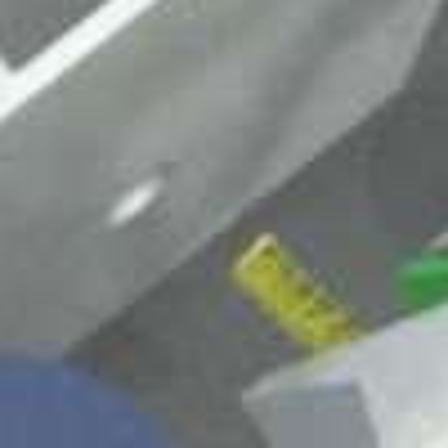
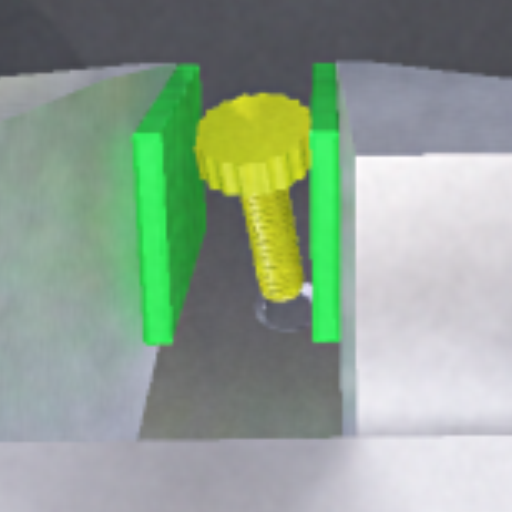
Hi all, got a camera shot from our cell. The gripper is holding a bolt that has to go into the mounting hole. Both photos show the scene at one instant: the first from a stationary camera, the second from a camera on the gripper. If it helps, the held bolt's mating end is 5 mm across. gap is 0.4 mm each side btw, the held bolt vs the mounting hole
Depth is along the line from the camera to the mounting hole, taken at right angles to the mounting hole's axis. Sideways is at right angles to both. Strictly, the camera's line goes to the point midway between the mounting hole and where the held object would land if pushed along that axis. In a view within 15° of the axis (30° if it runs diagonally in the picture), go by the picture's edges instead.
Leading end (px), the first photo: (247, 254)
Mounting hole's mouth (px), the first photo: (141, 191)
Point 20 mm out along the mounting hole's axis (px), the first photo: (316, 372)
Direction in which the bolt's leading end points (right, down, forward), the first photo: [-0.71, -0.70, 0.10]
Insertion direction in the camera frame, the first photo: [-0.64, -0.73, 0.25]
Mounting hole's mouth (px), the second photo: (287, 304)
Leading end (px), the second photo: (282, 286)
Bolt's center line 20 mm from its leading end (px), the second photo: (254, 139)
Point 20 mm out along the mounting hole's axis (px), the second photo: (281, 189)
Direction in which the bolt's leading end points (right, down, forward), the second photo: [0.11, 0.81, 0.57]
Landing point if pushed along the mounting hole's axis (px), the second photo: (285, 343)
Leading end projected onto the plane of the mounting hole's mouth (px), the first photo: (154, 159)
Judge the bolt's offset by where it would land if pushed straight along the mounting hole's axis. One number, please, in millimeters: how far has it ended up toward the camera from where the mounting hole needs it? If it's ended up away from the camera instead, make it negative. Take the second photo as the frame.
+5.6 mm
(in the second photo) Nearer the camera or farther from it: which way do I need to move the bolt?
Farther from it.
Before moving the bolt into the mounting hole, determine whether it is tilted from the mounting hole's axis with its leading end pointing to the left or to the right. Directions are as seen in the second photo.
Right
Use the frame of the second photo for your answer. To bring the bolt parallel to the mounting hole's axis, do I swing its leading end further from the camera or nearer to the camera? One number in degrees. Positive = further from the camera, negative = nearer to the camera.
7.9
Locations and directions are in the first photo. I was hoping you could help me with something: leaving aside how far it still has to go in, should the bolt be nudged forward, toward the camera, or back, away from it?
back
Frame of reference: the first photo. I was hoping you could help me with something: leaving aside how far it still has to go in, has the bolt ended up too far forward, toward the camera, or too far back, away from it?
forward
